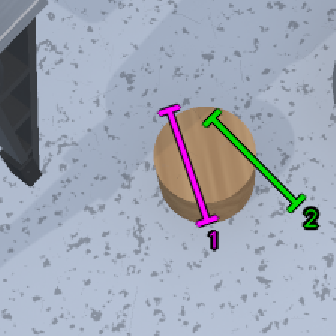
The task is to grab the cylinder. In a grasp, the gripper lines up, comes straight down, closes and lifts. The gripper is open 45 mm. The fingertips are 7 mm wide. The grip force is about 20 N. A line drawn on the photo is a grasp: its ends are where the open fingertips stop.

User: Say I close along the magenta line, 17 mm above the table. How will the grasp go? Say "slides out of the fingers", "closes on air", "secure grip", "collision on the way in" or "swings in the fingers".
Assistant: secure grip
